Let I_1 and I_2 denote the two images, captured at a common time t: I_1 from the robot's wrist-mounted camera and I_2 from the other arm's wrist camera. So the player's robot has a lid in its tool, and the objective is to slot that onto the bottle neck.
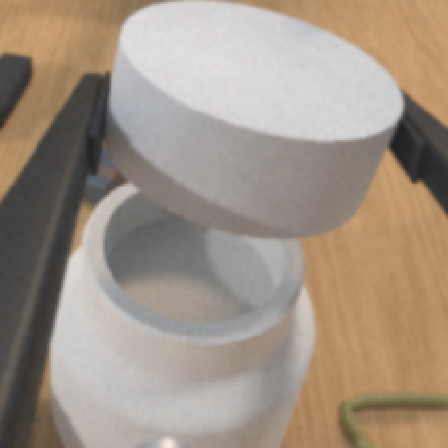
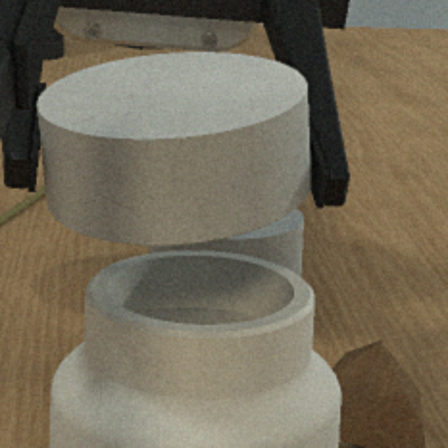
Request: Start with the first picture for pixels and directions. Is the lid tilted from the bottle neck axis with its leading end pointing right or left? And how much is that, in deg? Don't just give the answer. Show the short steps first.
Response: Leading end at [235, 149]
20 mm back along its center line: [260, 65]
If it were straight, that would be at [250, 69]
The difference has a component of 9.1 px right
At about 5.22 px/mm, that's 9.1 / 5.22 = 1.7 mm
Its tail end leans asin(1.7 / 20) = 5° that way, so its leading end points left
Answer: left, 5°

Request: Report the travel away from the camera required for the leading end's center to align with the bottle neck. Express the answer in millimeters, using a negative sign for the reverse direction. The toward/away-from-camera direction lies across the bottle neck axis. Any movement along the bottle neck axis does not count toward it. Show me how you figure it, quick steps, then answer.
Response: The first picture: leading end at [235, 149], bottle neck at [194, 244]
The second picture: leading end at [179, 187], bottle neck at [200, 287]
Let g be the gap along the axis, d the offset away from the first picture's camera, and s the offset to the right in the first picture
s ≈ 4.9 mm
In the first picture it looks 20.4 mm out along the axis: 0.68 g + 0.73 d - 0.02 s = 20.4
In the second picture it looks 20.1 mm out along the axis: 0.94 g - 0.35 d + 0.02 s = 20.1
Solving: g = 23.6 mm, d = 6.1 mm
Answer: -6.1

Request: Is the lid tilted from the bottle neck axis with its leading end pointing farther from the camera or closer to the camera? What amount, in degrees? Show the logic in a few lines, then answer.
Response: If it were straight, the lid would be seen about 51° from end-on
It's seen about 59° from end-on
Its tail end leans 59 - 51 = 8° farther from the camera, so its leading end points closer to the camera
Answer: closer, 8°
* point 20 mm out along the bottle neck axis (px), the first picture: [205, 177]
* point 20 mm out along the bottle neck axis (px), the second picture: [204, 197]
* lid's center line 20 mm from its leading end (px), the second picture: [173, 96]
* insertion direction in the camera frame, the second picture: [-0.04, 0.99, 0.10]
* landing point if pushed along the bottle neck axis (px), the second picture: [175, 296]
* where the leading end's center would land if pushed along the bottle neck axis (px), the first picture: [219, 229]

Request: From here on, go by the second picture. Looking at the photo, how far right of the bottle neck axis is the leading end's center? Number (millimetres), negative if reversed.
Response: -5.3

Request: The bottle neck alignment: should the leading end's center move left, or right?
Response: right

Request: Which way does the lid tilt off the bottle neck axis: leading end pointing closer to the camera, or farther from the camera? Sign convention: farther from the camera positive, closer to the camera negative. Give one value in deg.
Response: 7

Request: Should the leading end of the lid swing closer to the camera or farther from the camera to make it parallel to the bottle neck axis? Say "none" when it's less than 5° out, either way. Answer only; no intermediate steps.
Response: closer
